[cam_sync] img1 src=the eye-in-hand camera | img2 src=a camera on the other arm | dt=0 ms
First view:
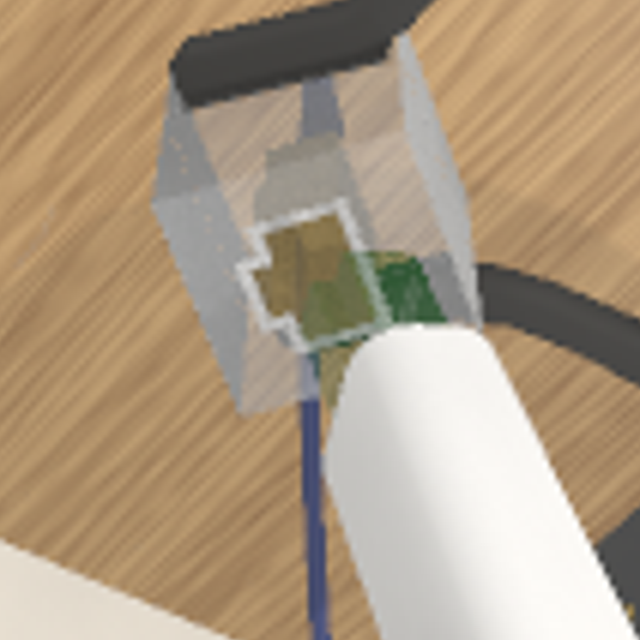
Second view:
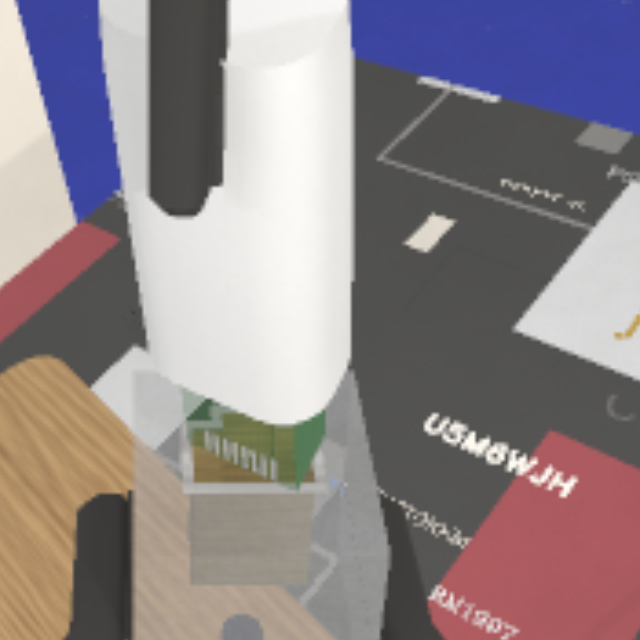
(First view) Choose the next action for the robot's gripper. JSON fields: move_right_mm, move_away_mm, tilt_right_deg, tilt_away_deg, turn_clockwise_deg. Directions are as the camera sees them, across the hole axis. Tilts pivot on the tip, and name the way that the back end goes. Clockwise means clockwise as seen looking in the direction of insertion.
{"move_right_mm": -3.8, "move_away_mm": 1.1, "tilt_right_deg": -13, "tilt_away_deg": -2, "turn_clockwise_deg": -31}
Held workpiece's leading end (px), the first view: [363, 305]
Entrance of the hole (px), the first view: [320, 277]
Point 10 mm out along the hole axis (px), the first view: [320, 341]
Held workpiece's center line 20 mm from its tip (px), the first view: [424, 449]
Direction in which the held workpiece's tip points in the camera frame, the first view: [-0.27, -0.36, 0.89]
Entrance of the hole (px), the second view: [252, 455]
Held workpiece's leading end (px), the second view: [256, 440]
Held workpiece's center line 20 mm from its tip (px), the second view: [246, 314]
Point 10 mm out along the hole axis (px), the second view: [256, 382]
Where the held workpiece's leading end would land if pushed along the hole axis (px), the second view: [253, 486]
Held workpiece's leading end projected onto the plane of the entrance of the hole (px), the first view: [362, 266]
